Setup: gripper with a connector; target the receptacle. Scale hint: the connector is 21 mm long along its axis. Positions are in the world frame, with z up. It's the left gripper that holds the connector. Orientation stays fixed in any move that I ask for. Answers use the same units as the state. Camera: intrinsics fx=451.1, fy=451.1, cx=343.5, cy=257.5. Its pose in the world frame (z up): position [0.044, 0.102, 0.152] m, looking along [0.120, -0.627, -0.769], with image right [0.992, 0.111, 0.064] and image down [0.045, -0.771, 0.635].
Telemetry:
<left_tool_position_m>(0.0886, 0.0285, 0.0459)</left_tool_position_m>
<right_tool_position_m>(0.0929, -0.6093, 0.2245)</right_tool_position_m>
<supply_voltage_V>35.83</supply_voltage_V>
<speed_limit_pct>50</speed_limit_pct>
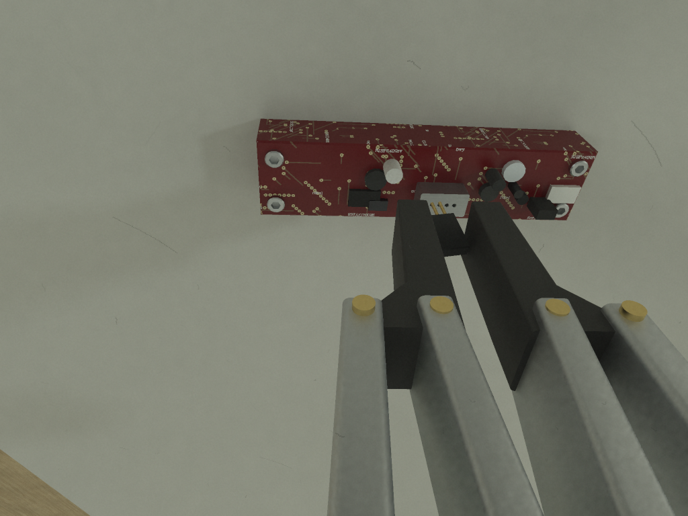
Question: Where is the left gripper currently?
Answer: (0.0886, 0.0285, 0.0459)
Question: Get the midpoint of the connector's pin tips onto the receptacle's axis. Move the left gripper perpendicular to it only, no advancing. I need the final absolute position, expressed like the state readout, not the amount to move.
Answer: (0.0967, 0.0234, 0.0459)
